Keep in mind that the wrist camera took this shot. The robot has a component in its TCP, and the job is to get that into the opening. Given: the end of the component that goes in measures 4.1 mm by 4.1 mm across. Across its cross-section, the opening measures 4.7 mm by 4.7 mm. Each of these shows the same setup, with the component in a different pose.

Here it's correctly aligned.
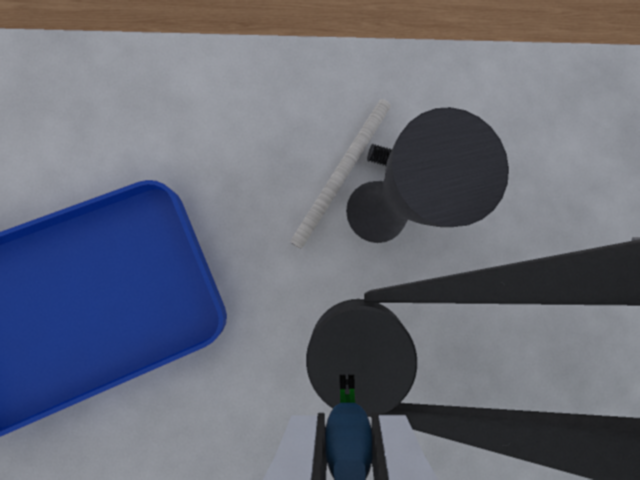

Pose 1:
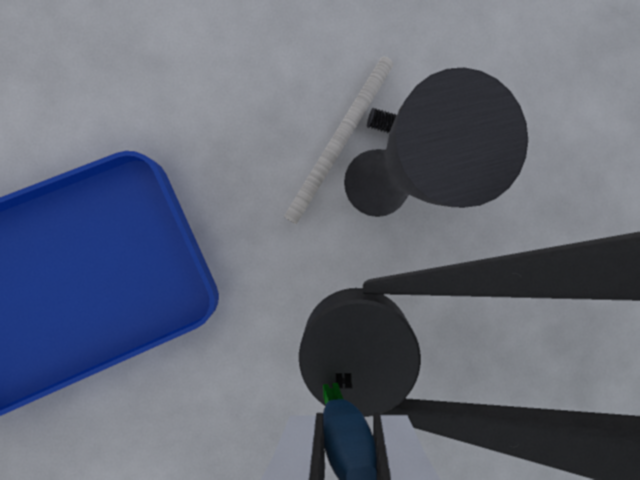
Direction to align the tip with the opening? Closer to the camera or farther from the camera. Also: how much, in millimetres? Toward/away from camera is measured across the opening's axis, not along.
2.0 mm closer
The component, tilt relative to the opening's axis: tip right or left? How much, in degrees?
12° left
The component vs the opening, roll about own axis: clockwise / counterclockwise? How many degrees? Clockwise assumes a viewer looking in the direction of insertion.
0°
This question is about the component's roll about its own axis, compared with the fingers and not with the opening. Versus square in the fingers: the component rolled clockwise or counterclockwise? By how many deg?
0°
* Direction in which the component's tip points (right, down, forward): [-0.14, -0.08, 0.99]
